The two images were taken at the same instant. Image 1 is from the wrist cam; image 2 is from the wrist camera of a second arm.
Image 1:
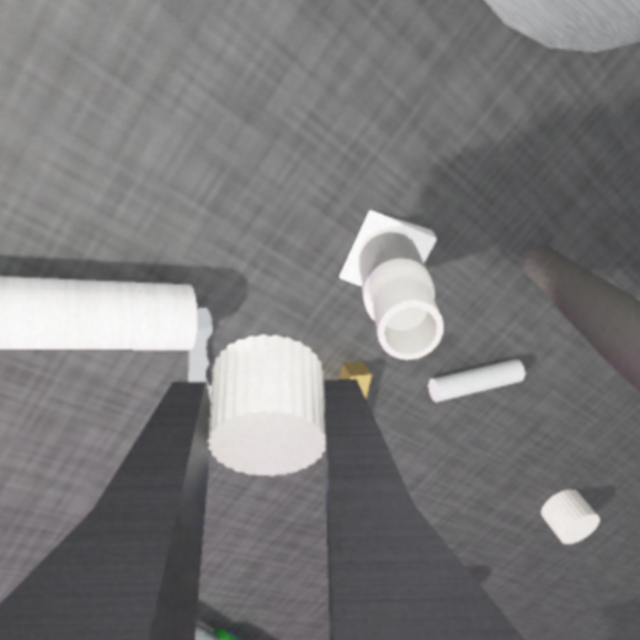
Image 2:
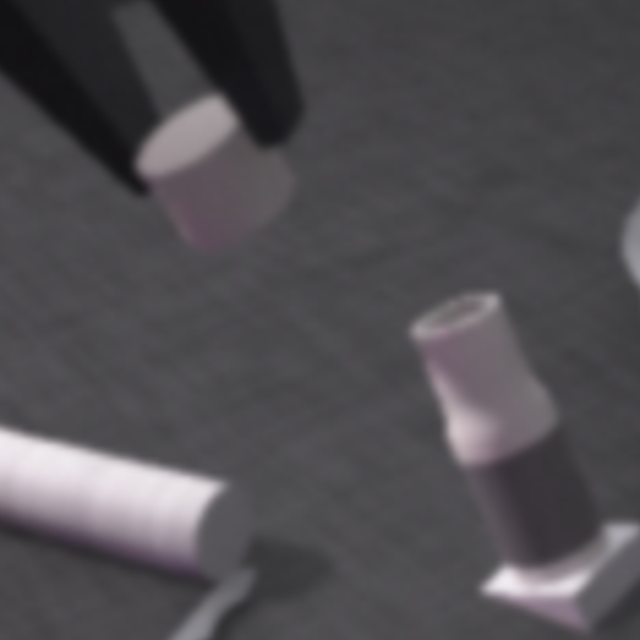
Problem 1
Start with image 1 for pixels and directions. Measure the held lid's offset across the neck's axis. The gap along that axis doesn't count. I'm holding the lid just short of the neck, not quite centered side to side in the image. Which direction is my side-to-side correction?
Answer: Rightward.
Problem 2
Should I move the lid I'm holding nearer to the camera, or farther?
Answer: I should move it farther.
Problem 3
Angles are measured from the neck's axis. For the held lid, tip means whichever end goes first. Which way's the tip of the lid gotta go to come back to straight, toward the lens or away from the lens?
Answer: Away
